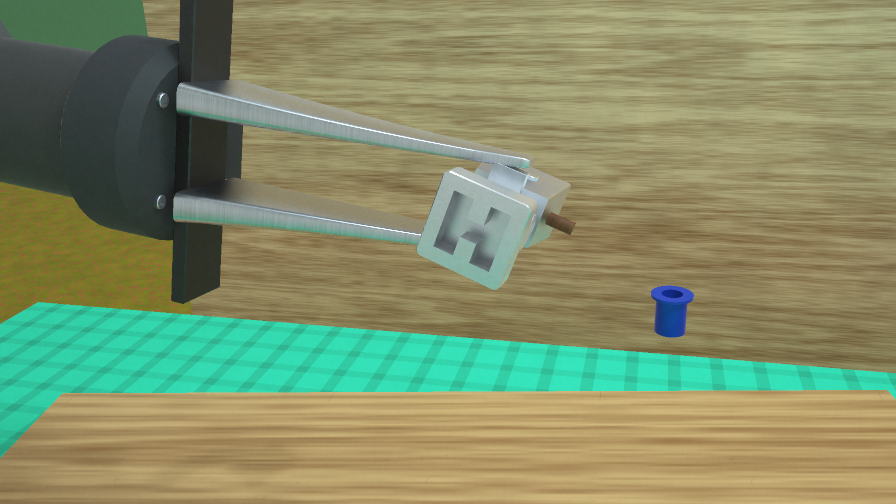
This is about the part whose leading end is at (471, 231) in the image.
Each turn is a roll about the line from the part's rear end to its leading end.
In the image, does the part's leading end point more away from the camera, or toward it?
Toward
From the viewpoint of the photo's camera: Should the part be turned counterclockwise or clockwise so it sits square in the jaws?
Counterclockwise
